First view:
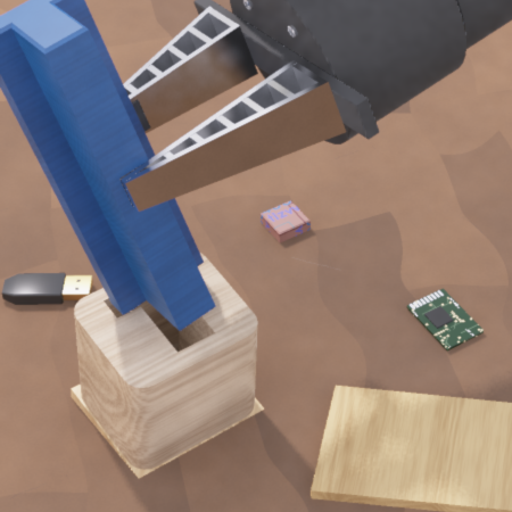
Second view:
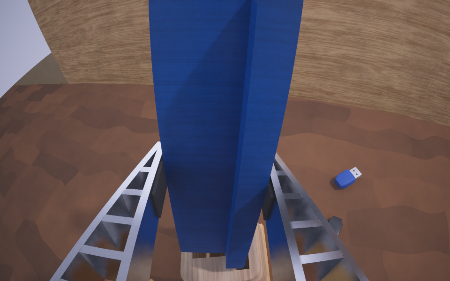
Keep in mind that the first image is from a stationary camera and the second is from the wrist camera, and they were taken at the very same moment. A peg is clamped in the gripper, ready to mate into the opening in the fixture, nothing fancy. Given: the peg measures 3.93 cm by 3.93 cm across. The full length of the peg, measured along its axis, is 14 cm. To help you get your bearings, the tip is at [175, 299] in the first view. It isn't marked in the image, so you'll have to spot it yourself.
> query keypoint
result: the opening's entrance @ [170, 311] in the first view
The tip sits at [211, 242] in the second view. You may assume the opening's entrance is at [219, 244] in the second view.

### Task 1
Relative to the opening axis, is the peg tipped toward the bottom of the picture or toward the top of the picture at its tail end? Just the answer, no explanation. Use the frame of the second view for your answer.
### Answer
Up
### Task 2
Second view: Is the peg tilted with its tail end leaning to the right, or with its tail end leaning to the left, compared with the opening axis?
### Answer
Right
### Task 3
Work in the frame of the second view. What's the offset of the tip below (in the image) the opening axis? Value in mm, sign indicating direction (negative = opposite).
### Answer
1
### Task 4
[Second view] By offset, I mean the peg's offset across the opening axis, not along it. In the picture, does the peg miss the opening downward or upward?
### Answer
It misses downward in the picture.
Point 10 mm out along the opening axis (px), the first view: [170, 295]
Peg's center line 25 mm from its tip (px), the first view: [154, 255]
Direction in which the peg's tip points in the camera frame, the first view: [0.19, 0.77, 0.61]
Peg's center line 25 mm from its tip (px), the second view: [212, 221]
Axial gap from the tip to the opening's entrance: 9 mm
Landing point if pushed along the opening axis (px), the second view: [215, 246]
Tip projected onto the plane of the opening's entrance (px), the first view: [175, 313]
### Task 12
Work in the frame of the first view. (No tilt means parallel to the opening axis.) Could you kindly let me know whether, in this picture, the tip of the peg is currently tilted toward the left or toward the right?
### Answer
The tip is tilted toward the right.
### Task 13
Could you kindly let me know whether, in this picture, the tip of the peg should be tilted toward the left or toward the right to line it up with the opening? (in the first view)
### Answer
The tip should be tilted toward the left.
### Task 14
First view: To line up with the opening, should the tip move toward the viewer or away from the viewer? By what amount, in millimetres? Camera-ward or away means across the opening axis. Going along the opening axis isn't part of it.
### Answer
Away, 1 mm
